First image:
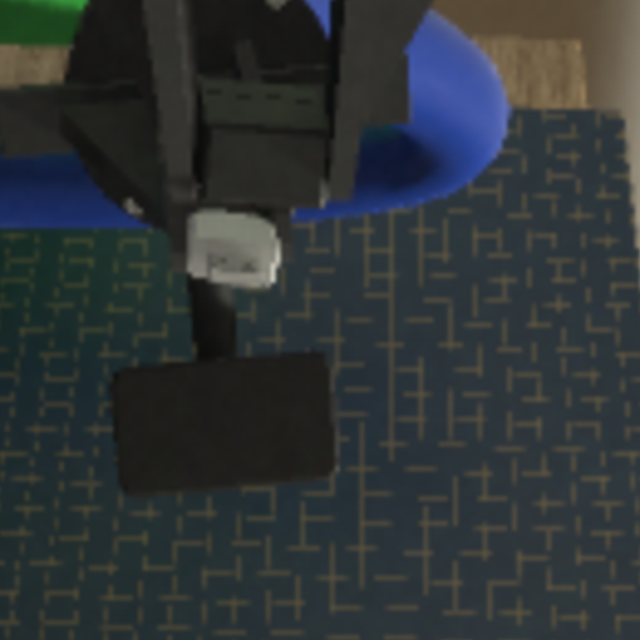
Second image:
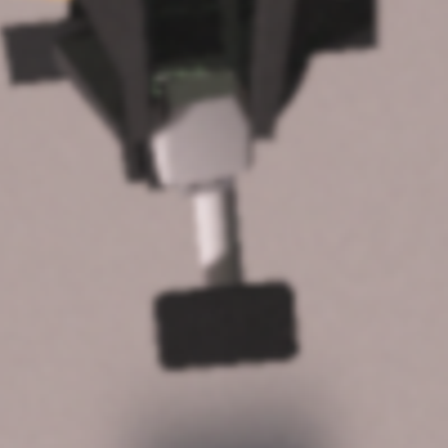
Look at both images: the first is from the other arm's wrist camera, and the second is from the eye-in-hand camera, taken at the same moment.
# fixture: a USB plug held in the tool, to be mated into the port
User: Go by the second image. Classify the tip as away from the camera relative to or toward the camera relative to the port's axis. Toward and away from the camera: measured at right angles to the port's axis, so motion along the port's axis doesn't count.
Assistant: Toward
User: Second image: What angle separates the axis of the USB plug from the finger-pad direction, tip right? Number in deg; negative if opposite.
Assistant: +1.9
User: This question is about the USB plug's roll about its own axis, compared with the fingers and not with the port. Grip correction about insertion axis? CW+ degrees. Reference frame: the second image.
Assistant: +12.2°
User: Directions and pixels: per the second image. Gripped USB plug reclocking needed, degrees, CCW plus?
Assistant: -12.2°
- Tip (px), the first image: (234, 277)
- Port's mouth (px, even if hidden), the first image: (253, 118)
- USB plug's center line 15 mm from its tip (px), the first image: (231, 244)
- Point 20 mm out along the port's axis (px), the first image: (243, 86)
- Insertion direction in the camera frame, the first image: [0.08, 0.50, -0.86]
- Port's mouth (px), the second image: (182, 83)
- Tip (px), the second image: (205, 188)
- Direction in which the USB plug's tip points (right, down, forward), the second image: [0.04, 0.39, 0.92]
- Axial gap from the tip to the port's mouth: 4.7 mm
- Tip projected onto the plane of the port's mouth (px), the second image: (205, 205)
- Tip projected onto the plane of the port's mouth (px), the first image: (236, 289)
